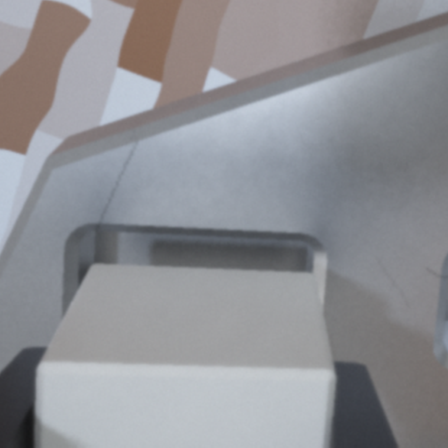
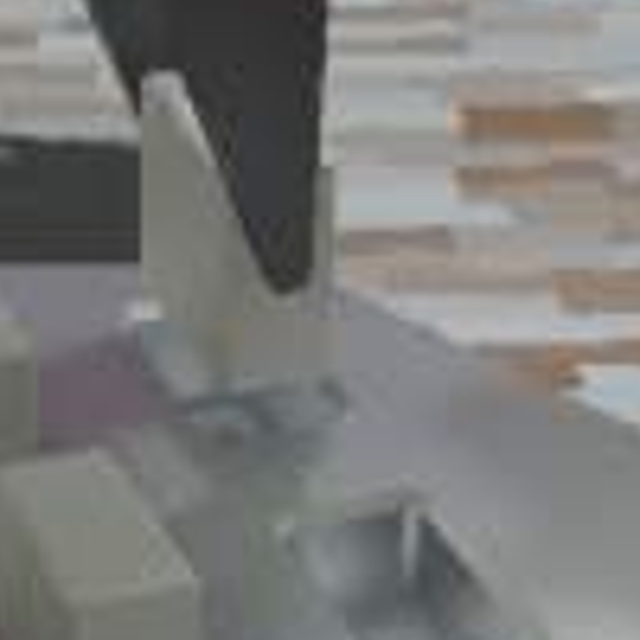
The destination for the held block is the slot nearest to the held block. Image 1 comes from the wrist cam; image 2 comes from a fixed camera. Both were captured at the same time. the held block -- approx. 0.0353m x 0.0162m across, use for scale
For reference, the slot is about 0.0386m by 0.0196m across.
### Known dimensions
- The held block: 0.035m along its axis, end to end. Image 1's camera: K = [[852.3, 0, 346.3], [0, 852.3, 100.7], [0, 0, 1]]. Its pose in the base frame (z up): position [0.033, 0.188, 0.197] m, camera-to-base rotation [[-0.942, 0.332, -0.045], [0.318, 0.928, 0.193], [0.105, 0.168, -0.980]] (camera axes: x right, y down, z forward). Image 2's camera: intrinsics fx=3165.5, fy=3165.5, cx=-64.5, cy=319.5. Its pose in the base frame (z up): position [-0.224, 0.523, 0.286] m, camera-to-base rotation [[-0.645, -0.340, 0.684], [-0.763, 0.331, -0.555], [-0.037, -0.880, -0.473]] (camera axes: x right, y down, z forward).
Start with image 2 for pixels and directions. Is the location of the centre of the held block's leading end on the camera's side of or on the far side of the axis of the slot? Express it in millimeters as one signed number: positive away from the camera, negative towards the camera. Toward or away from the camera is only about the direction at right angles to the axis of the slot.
-2

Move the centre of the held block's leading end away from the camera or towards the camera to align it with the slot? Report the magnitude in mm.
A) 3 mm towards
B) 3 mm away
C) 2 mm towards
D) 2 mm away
D

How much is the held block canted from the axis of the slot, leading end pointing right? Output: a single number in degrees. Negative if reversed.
0

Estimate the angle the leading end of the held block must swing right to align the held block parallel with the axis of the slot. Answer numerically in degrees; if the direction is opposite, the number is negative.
0
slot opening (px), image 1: (195, 296)
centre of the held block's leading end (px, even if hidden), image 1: (202, 314)
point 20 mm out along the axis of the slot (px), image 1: (185, 351)
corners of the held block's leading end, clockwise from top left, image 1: (96, 267), (309, 276), (302, 359), (93, 353)
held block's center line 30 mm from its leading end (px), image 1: (188, 412)
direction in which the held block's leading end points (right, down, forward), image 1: [-0.11, -0.16, 0.98]
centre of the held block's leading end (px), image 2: (232, 333)
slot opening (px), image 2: (233, 360)
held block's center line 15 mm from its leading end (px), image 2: (233, 240)
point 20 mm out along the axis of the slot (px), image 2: (234, 238)
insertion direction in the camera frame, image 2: [0.04, 0.88, 0.47]
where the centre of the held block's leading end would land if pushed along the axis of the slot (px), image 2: (232, 366)
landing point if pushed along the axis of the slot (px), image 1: (204, 301)
